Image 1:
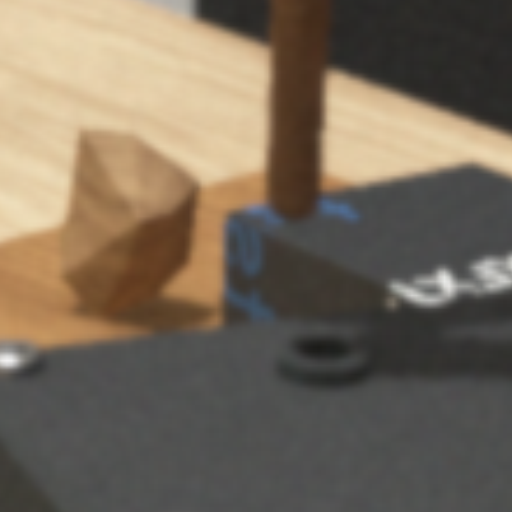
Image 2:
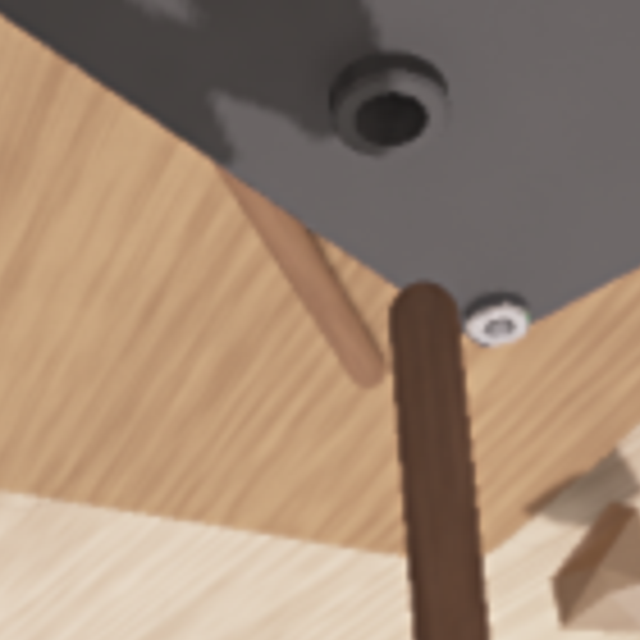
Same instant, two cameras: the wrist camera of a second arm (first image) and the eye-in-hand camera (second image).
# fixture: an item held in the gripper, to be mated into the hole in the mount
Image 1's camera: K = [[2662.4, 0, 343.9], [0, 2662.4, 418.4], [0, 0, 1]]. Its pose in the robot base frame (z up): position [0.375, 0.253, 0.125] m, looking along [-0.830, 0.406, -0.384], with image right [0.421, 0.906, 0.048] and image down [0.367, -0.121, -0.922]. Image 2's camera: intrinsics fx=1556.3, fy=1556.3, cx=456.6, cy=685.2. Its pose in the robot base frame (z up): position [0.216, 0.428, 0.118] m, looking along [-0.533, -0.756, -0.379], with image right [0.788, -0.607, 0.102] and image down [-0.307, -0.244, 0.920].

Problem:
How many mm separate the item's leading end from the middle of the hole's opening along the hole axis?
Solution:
13 mm
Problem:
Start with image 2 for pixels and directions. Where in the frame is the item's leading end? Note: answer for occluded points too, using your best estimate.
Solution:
[421, 289]
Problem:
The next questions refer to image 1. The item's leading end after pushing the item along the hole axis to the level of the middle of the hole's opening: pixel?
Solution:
[286, 348]
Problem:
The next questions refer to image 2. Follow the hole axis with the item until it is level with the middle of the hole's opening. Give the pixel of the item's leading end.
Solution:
[405, 151]
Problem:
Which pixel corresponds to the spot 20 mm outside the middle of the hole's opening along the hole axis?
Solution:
[415, 344]
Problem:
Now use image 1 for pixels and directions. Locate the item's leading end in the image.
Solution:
[292, 219]
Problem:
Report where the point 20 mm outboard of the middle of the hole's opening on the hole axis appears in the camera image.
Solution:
[334, 146]
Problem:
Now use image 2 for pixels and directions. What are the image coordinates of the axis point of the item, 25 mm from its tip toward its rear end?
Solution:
[448, 596]
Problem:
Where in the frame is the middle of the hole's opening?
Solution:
[391, 120]
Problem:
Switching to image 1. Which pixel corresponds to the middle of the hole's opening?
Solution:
[324, 349]
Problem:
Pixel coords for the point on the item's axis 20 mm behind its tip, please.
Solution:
[301, 6]
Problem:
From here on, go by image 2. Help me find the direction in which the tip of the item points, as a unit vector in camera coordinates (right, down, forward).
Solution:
[-0.08, -0.92, 0.37]
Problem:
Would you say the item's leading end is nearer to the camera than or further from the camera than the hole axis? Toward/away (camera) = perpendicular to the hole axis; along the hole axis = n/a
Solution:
Further
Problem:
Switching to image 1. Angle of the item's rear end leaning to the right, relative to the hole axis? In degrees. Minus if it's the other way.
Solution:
0
